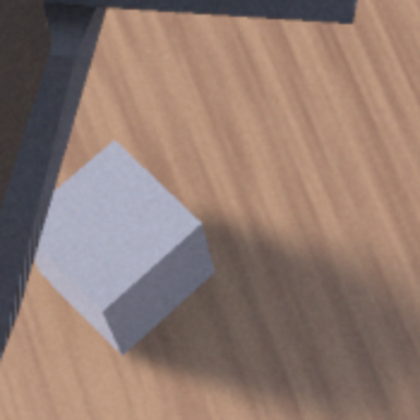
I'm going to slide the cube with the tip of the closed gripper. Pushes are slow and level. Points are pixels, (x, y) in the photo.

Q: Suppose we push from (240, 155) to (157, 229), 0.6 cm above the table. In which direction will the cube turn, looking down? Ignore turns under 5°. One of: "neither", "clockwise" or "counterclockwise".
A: neither
